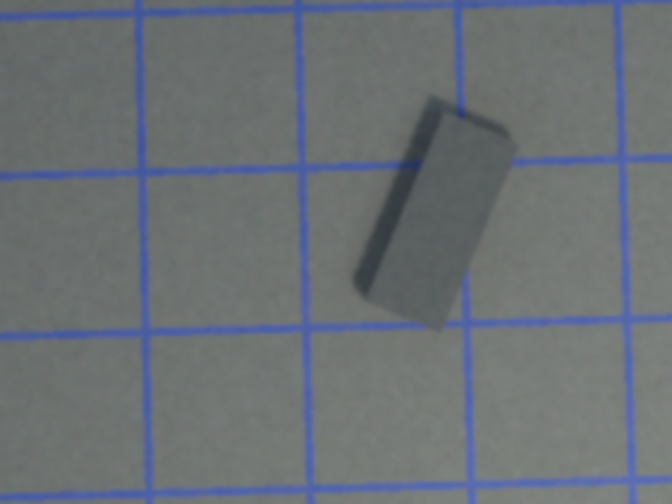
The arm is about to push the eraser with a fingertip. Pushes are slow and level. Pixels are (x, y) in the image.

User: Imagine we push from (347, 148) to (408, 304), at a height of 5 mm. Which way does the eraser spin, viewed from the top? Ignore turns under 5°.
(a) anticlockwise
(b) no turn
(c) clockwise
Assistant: a

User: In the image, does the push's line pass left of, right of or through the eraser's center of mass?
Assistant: Left of it

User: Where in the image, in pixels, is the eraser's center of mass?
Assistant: (442, 223)

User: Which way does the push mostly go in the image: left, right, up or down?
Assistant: down
